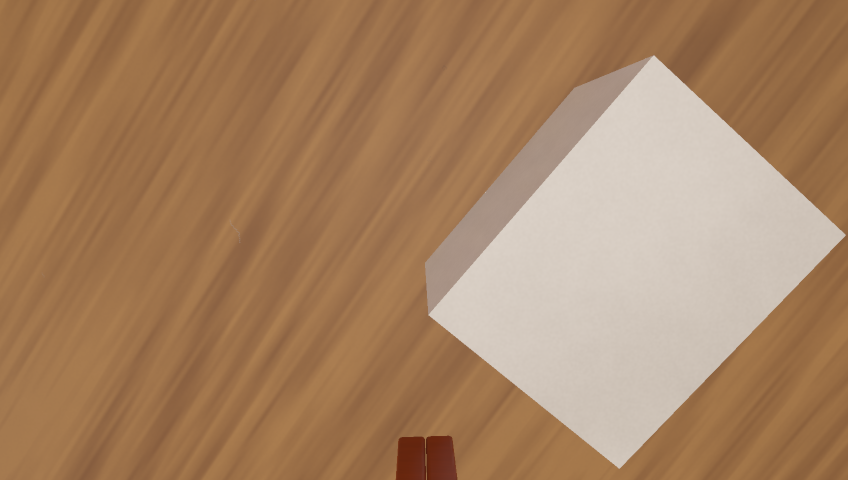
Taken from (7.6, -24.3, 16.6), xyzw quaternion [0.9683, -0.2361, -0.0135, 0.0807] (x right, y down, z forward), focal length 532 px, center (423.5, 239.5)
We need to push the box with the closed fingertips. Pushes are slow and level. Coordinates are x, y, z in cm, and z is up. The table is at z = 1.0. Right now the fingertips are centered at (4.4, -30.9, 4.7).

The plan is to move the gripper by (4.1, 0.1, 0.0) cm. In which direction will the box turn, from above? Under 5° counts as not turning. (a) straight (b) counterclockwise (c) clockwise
b

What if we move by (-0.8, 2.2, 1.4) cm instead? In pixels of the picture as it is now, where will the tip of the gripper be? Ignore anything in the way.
(342, 427)

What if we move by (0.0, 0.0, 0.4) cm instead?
(426, 467)
